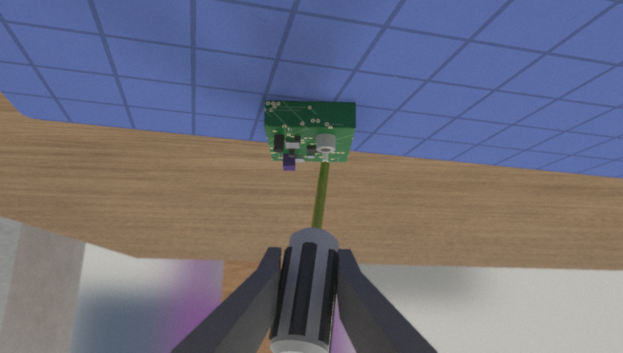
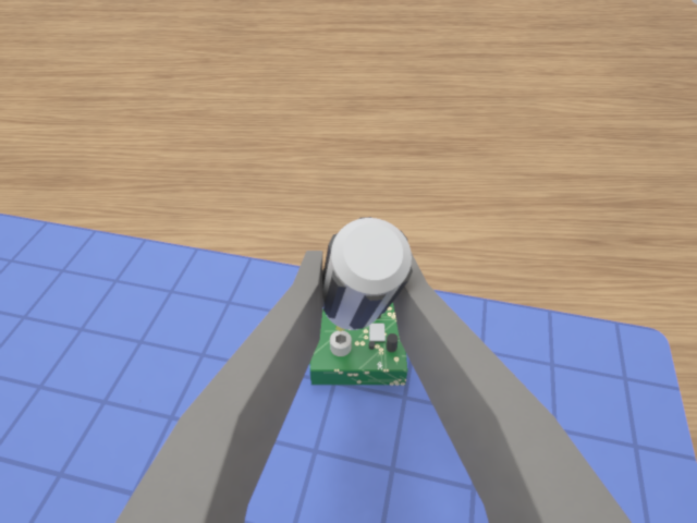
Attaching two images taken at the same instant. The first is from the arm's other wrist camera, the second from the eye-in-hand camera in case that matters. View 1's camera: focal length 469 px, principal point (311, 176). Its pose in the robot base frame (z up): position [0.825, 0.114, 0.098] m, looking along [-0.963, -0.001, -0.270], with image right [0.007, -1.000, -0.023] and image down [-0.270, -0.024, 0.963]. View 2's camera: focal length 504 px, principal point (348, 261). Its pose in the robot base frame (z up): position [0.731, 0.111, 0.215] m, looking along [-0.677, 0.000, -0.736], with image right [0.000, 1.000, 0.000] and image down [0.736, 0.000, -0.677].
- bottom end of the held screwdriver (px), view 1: (325, 163)
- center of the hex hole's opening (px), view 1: (325, 150)
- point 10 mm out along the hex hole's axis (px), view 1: (325, 169)
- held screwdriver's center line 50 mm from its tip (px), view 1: (313, 250)
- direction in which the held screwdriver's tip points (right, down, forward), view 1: [0.12, -0.77, 0.62]
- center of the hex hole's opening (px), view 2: (340, 339)
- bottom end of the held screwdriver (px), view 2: (340, 326)
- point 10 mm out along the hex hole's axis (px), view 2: (340, 326)
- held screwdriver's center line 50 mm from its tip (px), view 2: (353, 297)
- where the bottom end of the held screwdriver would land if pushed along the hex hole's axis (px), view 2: (340, 334)
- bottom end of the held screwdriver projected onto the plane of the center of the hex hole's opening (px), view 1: (325, 151)

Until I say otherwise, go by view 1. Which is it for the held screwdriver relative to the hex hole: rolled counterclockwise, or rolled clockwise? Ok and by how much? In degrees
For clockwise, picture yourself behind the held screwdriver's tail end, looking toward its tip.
Hard to tell from this view: probably between 7.0° clockwise and 21.0° counterclockwise. I'd look again from closer, or from another side.

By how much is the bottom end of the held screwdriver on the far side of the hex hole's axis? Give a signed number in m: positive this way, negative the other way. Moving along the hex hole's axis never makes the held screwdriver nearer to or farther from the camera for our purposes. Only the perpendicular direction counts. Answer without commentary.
0.002

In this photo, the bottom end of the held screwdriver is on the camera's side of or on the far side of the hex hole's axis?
far side

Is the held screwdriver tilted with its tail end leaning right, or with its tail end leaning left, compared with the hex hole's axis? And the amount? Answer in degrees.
left, 5.4°

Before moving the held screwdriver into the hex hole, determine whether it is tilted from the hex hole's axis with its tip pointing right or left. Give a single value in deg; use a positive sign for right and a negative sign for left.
5.4

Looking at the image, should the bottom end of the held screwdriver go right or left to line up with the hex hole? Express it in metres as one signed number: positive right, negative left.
0.000

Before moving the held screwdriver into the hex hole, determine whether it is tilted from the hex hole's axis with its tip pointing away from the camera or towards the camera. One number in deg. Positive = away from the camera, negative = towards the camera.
23.3

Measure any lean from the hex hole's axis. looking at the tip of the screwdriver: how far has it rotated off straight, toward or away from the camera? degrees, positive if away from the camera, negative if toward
+23.3°
